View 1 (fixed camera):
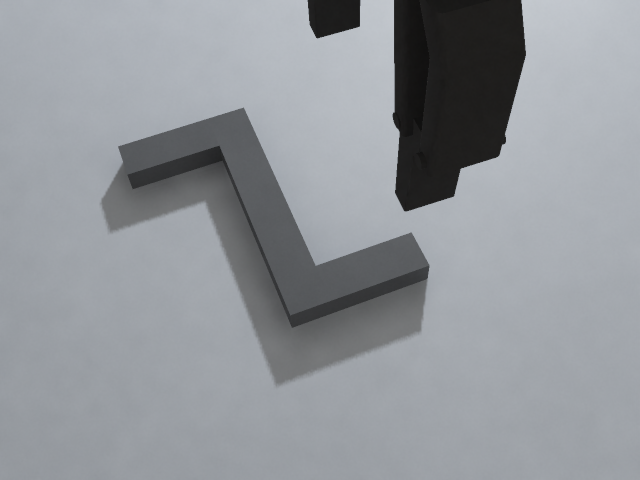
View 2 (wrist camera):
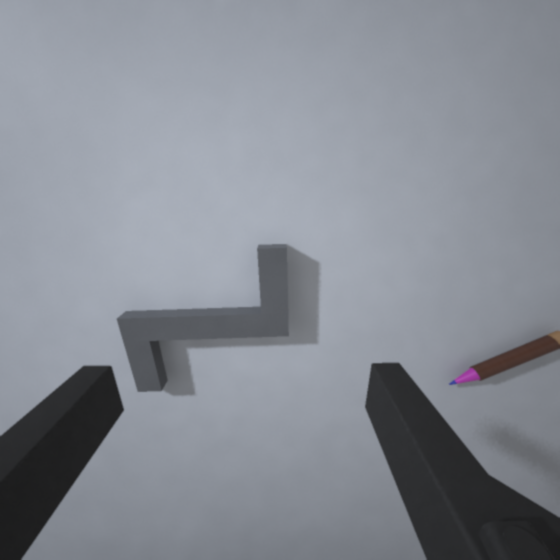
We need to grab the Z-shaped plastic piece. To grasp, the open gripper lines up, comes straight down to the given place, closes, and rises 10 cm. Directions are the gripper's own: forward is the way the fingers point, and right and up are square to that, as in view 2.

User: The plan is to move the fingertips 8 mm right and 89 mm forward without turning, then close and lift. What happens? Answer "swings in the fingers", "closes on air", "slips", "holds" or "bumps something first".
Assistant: closes on air

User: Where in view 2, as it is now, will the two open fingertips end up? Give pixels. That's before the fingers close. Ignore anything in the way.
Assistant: (215, 280) and (331, 280)

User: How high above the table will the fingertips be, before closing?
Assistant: 15 mm
